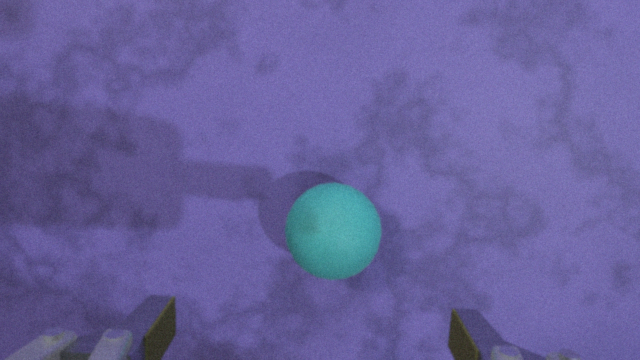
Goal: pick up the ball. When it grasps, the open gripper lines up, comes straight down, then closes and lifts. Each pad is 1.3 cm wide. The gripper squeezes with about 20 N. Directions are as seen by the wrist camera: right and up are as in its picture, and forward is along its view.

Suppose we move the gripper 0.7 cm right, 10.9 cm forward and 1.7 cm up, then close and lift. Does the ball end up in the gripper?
Yes.

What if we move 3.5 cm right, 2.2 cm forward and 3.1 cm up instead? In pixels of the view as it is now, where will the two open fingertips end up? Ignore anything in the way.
(293, 209) and (530, 220)

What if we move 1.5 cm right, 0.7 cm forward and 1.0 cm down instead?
(228, 339) and (489, 350)

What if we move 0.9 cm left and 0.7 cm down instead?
(147, 338) and (420, 349)

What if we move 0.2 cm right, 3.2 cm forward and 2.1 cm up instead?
(207, 235) and (431, 244)
